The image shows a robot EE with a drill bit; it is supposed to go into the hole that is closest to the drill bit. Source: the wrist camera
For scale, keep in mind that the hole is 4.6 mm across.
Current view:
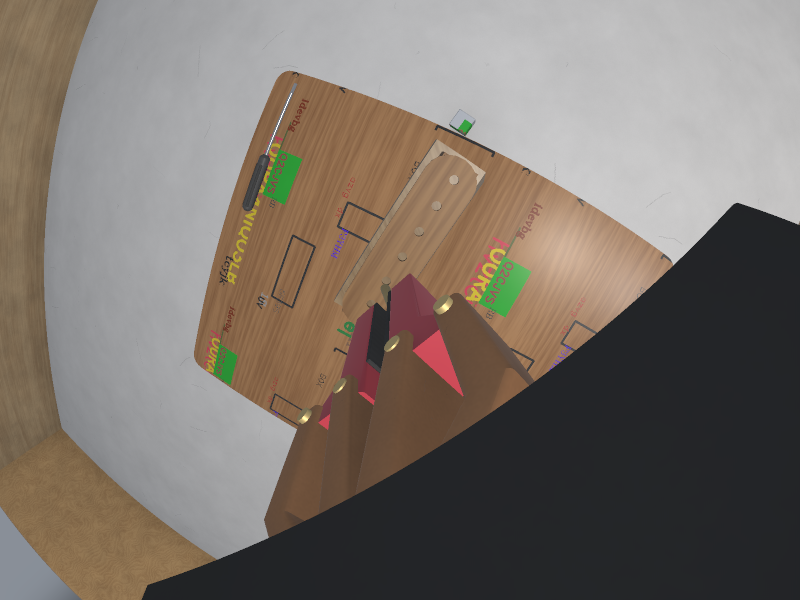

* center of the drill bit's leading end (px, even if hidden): (385, 288)
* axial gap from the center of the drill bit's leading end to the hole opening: 11 mm

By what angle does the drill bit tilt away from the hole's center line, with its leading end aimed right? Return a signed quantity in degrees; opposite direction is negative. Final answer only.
-8

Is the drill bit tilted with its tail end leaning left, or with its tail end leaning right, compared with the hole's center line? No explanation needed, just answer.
right
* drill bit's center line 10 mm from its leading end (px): (387, 293)

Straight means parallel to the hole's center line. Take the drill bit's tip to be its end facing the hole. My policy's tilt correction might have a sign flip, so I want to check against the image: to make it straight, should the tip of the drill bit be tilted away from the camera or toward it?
The tip should be tilted toward the camera.
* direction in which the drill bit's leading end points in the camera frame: [-0.14, -0.28, 0.95]
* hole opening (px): (386, 281)
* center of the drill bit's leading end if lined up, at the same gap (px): (385, 289)
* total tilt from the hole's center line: 11°
